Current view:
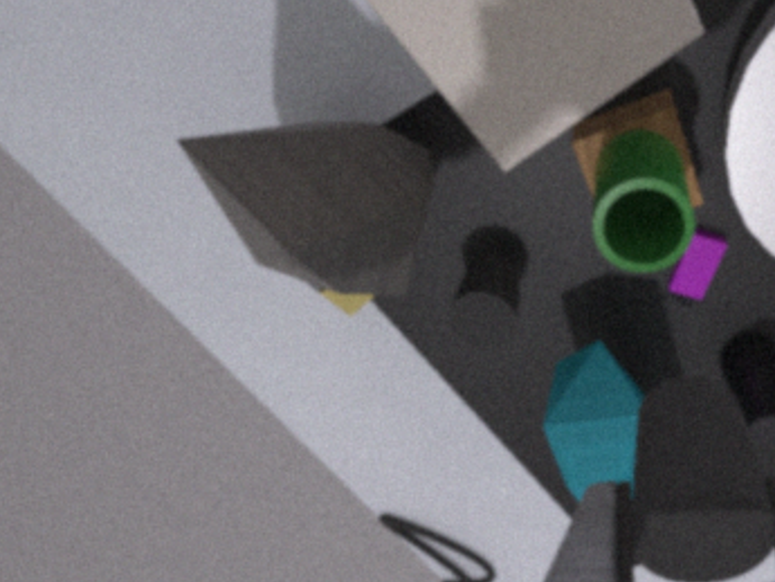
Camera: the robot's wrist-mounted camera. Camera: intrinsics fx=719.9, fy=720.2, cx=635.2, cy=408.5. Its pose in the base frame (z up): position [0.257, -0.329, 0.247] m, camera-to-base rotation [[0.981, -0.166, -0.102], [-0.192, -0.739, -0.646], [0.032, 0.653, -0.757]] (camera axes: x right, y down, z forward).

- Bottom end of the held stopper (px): x=688, y=415
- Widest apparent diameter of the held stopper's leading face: 101 px
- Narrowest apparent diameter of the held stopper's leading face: 75 px
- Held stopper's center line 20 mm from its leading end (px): x=698, y=489
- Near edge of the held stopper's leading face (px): x=684, y=376
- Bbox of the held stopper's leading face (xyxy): [637, 375, 738, 451]
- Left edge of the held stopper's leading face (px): x=638, y=421
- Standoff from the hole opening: 84.8 mm
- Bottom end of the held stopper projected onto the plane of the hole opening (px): x=662, y=221
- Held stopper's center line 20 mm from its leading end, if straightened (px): x=698, y=489
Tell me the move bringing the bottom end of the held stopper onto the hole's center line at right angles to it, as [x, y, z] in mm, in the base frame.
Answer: [-5.6, -0.7, 0.0]
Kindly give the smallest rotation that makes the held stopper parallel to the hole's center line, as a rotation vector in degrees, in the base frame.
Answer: [0, 0, 0]
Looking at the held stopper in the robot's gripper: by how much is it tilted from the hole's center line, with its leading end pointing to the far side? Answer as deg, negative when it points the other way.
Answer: 0
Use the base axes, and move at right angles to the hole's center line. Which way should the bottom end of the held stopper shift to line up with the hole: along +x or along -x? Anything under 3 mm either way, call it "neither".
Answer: -x
